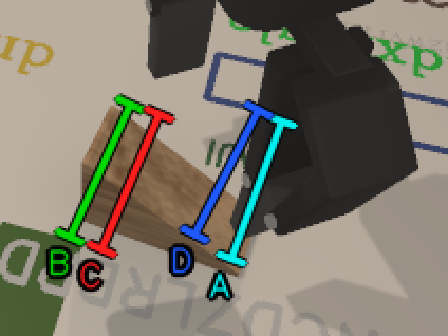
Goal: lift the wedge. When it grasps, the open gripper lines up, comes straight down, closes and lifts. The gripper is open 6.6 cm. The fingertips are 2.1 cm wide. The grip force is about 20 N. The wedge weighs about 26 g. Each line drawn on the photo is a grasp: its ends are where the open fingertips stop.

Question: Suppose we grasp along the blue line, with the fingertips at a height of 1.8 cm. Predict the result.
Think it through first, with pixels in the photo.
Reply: Open fingertips: [194, 234] and [258, 110]
Way in: a finger hits the wedge at [167, 223].
Answer: A finger hits the wedge on the way in.
